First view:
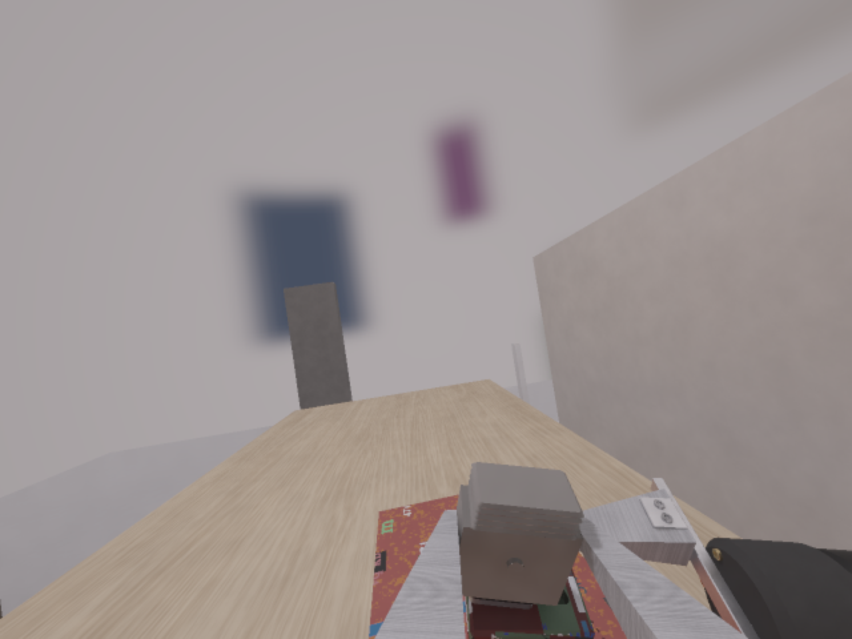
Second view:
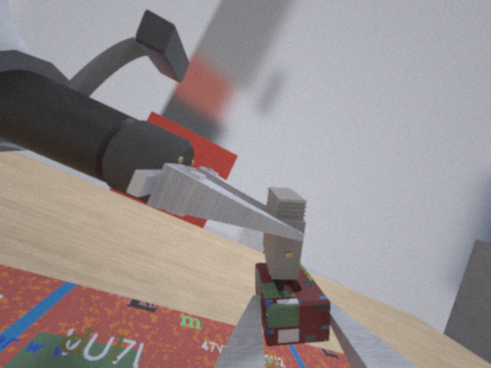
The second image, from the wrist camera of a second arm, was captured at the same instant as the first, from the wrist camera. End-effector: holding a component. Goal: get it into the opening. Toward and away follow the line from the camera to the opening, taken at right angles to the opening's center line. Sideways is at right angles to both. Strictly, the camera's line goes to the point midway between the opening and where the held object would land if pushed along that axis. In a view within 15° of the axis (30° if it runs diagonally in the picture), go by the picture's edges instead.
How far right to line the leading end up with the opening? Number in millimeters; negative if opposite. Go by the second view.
7.8

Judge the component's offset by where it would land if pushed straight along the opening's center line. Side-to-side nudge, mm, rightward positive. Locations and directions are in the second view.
7.8 mm

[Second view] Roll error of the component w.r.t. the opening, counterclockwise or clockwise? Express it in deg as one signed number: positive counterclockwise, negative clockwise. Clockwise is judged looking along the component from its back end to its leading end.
-1.7

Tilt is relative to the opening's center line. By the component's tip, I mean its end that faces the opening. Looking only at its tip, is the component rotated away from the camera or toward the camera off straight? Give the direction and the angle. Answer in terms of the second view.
Away from the camera, 6.1°

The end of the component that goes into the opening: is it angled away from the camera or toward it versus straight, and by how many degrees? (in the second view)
Away from the camera, 6.1°

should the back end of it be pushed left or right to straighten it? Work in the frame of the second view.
left

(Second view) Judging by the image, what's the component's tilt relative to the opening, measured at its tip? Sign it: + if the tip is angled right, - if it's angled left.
-5.6°

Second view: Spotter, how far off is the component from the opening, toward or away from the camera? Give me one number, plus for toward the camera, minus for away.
-16.6 mm
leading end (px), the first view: [497, 584]
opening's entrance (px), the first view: [532, 581]
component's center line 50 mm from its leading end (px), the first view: [516, 513]
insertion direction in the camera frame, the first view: [0.05, 0.90, 0.43]
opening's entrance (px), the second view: [286, 282]
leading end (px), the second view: [276, 266]
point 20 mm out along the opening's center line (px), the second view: [286, 257]
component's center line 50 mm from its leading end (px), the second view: [282, 212]
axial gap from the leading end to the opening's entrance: 2.9 mm
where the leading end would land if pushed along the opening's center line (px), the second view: [276, 269]
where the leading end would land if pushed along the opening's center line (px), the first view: [497, 588]

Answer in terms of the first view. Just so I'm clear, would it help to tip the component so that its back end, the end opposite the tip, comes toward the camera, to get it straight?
Yes
